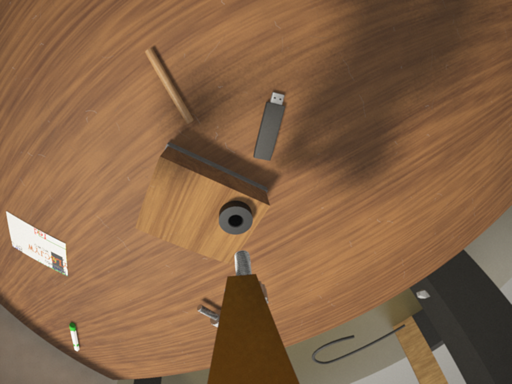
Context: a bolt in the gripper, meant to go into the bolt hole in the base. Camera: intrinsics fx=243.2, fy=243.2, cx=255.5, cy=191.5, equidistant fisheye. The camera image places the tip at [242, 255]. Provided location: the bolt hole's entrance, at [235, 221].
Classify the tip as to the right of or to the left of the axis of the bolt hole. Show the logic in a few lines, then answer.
Tip at [242, 255], bolt hole at [235, 221]
Gap along the axis ≈ 29.2 mm
Pushed straight in, it lands at [239, 223]
Its miss has a component of 3.8 px to the right
Scale that way ≈ 1.61 px/mm
Offset = 3.8 / 1.61 = 2.4 mm
=> right
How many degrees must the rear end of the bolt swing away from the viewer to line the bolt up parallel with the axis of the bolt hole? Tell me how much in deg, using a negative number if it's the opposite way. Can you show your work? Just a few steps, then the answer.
If it were straight, the bolt would be seen about 43° from end-on
It's seen about 44° from end-on
Its rear end leans 44 - 43 = 1° away from the viewer, so its tip points toward the viewer
=> -1
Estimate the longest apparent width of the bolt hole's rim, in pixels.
14
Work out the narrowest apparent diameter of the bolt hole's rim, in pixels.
11
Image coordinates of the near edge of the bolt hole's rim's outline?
[235, 215]
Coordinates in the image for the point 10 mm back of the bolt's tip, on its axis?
[243, 268]
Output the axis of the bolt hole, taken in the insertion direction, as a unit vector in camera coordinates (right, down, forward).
[-0.10, -0.47, 0.88]
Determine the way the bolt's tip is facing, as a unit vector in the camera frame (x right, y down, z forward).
[-0.10, -0.49, 0.87]
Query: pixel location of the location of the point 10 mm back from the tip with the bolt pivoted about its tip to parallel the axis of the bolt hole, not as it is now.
[243, 268]
